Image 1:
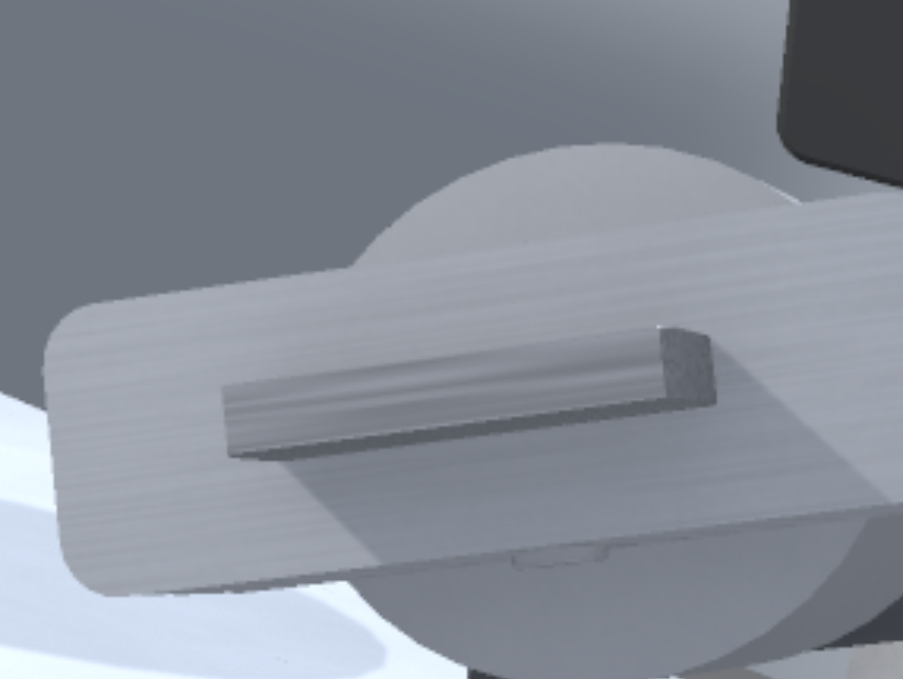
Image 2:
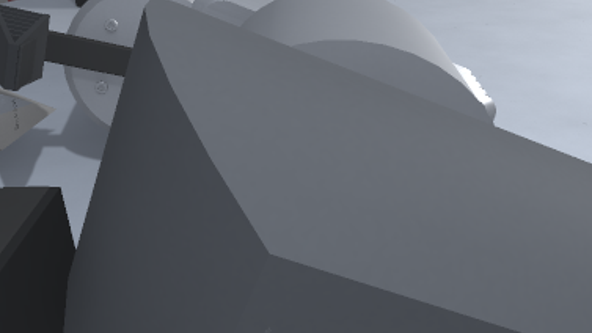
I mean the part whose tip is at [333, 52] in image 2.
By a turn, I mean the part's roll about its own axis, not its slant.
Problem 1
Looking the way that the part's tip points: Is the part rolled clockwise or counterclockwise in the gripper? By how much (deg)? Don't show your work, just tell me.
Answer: 24 deg clockwise
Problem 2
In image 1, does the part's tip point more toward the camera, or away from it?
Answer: toward
